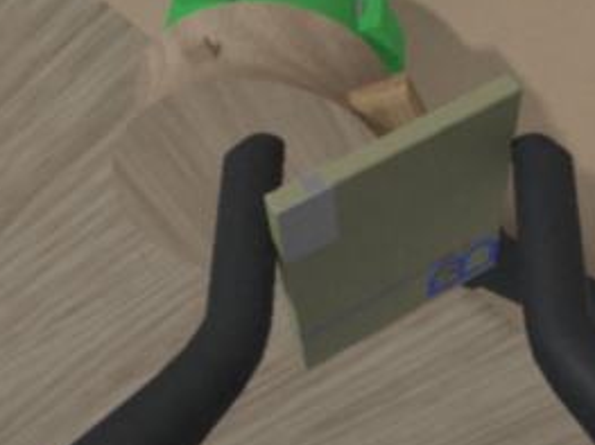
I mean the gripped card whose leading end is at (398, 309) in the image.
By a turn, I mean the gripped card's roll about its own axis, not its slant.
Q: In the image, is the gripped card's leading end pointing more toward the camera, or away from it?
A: away
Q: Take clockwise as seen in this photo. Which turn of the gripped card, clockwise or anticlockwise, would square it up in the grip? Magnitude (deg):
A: clockwise, 32°
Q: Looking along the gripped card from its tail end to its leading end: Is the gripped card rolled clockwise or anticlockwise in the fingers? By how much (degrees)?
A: anticlockwise, 32°
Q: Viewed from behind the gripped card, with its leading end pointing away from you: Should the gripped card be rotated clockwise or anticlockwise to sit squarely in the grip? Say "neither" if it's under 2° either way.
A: clockwise
